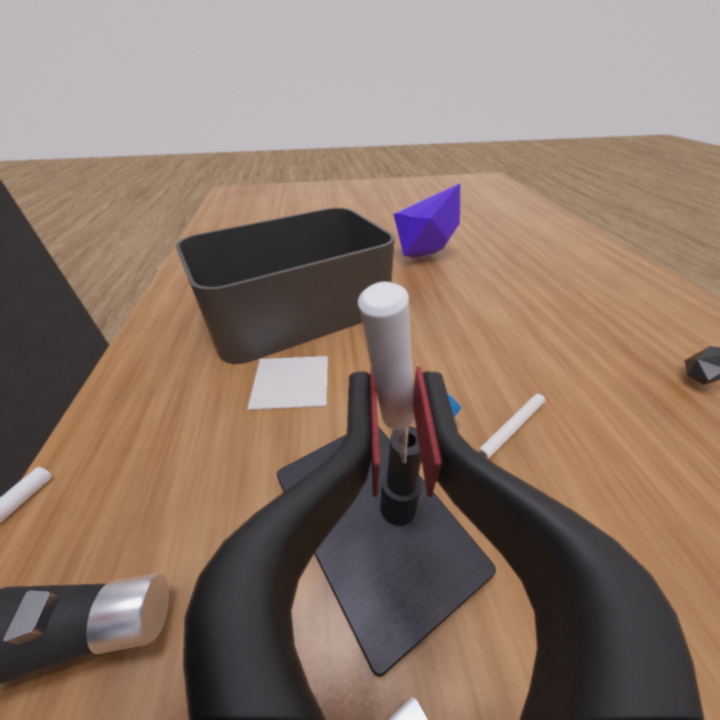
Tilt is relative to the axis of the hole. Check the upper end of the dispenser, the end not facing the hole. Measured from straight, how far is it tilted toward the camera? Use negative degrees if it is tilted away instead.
10°
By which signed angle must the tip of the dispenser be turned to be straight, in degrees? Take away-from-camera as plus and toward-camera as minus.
-10°
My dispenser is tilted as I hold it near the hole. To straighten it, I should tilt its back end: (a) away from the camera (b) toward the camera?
a
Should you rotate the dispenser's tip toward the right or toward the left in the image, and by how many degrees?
Toward the left, 6°
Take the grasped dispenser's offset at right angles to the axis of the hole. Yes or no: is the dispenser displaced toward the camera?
Yes
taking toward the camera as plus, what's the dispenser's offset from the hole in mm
+11.7 mm
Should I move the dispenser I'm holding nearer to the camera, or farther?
I should move it farther.
